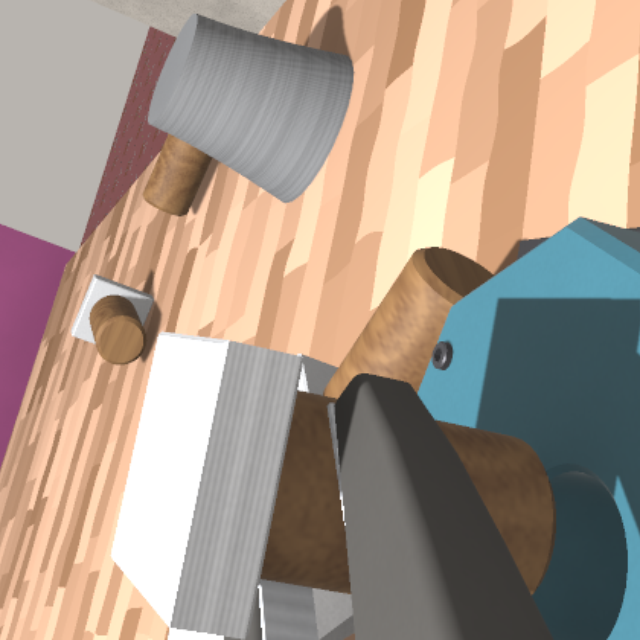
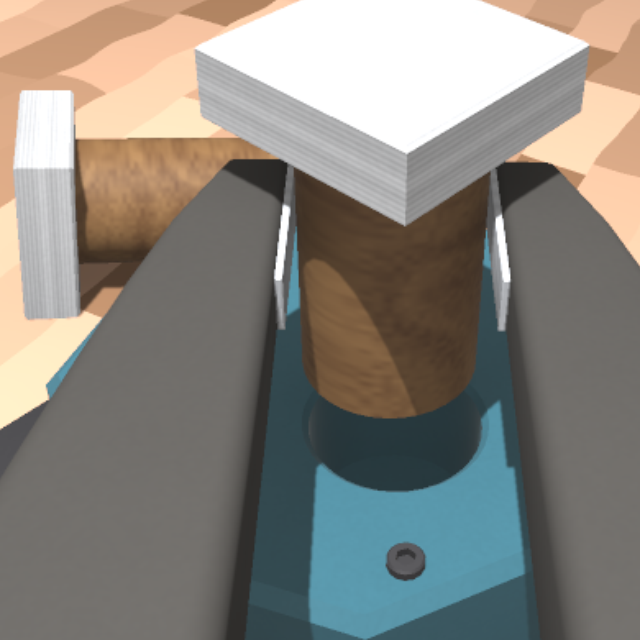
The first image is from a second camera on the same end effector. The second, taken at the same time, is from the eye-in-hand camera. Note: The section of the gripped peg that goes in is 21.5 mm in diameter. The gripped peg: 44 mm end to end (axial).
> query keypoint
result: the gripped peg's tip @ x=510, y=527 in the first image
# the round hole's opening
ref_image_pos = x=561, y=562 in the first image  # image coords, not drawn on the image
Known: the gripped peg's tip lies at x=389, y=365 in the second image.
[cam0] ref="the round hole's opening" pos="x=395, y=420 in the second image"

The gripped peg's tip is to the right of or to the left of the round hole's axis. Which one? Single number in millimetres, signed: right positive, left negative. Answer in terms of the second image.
-0.9
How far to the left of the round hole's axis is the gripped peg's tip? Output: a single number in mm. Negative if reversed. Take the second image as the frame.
0.9
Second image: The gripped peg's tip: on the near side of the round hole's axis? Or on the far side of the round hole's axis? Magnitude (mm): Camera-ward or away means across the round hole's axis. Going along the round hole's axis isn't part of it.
4.2 mm to the far side
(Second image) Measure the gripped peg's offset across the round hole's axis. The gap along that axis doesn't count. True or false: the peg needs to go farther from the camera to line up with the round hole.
False
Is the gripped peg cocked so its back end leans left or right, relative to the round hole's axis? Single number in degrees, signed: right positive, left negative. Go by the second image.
0.0
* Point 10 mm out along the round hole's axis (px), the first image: x=487, y=549
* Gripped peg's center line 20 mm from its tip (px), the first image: x=360, y=498
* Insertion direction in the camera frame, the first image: [0.94, 0.23, 0.23]
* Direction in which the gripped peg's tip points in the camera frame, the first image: [0.94, 0.23, 0.23]
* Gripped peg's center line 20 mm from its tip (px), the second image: x=391, y=236
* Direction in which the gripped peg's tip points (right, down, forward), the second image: [-0.03, 0.79, 0.61]
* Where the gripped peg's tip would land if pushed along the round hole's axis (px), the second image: x=388, y=395
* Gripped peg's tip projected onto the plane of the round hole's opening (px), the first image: x=548, y=534
